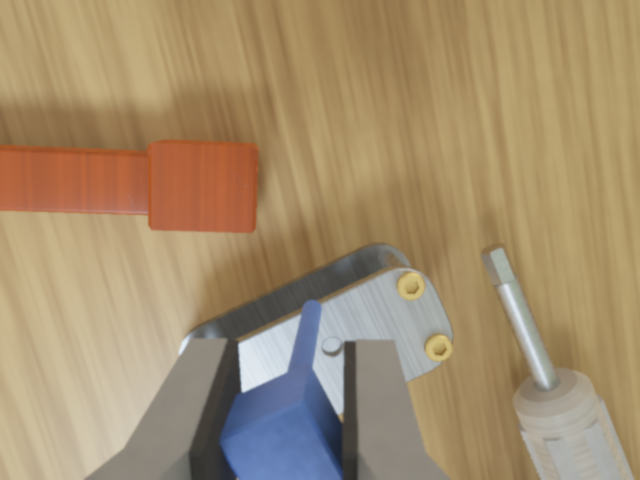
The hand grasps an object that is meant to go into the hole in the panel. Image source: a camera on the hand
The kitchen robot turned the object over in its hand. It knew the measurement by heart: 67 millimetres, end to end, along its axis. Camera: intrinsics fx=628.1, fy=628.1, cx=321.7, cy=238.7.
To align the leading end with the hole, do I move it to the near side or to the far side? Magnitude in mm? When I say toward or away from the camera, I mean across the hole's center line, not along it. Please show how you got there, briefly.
Leading end at (312, 309), hole at (332, 347)
Gap along the axis ≈ 0.5 mm
Pushed straight in, it lands at (312, 308)
Its miss has a component of 42.7 px to the near side
Scale that way ≈ 3.91 px/mm
Offset = 42.7 / 3.91 = 10.9 mm
Final answer: 10.9 mm to the far side
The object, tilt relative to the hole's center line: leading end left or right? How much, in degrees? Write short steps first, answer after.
Leading end at (312, 309)
50 mm back along its center line: (292, 406)
If it were straight, that would be at (337, 402)
The difference has a component of 44.0 px left
At about 6.17 px/mm, that's 44.0 / 6.17 = 7.1 mm
Its back end leans asin(7.1 / 50) = 8° that way, so its leading end points right
Final answer: 8° right
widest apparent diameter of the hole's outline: 20 px
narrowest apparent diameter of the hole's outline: 19 px
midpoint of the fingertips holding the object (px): (293, 391)
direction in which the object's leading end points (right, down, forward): [0.05, -0.21, 0.98]
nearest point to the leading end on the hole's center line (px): (332, 348)
